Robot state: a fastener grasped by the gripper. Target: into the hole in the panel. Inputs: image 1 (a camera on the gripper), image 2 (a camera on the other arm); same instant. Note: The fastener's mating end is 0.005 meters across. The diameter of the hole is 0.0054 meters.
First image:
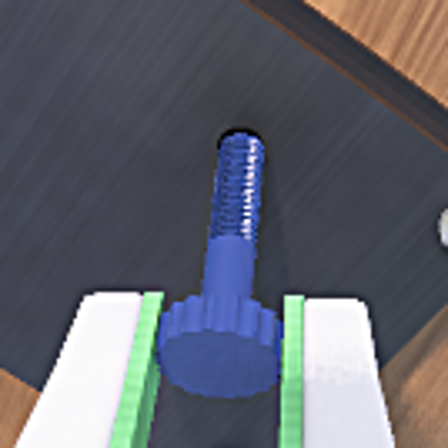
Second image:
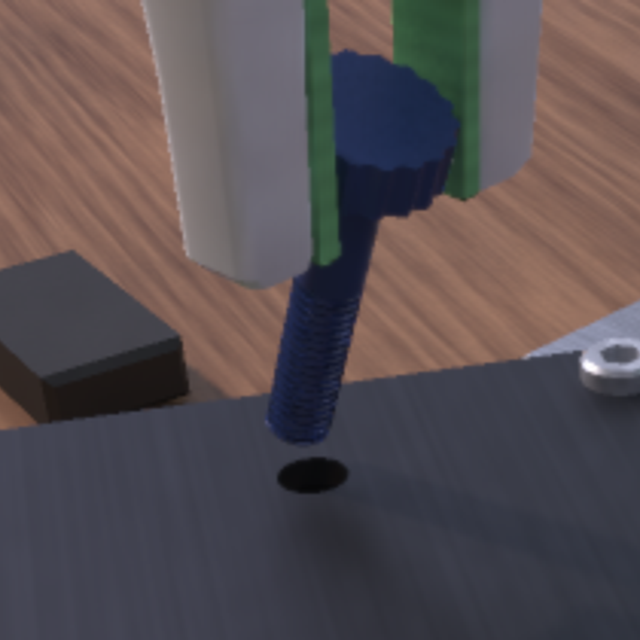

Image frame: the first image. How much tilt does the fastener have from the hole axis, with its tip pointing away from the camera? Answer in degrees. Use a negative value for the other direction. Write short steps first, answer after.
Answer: If it were straight, the fastener would be seen about 24° from end-on
It's seen about 46° from end-on
Its back end leans 46 - 24 = 22° farther from the camera, so its tip points closer to the camera
Answer: -22

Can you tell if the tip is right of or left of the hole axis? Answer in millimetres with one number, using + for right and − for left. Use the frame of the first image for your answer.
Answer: 0.2

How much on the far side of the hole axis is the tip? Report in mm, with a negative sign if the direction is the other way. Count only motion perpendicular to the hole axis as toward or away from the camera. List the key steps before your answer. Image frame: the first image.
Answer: The first image: tip at [242, 149], hole at [240, 148]
The second image: tip at [297, 423], hole at [312, 475]
Let g be the gap along the axis, d the offset away from the first image's camera, and s the offset to the right in the first image
s ≈ 0.2 mm
In the first image it looks 0.0 mm out along the axis: 0.4 g + 0.92 d = 0.0
In the second image it looks 3.9 mm out along the axis: 0.87 g - 0.42 d + 0.27 s = 3.9
Solving: g = 3.7 mm, d = -1.6 mm
Answer: -1.6
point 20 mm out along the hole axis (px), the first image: [225, 231]
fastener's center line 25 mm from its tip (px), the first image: [221, 338]
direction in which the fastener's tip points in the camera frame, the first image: [0.08, -0.81, 0.58]
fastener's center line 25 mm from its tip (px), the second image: [358, 148]
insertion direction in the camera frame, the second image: [0.01, 0.79, 0.61]
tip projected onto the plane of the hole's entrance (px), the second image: [302, 466]
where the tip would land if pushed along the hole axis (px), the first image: [244, 136]

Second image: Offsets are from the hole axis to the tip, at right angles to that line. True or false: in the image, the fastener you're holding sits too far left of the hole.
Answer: True

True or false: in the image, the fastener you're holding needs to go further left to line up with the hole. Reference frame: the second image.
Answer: False
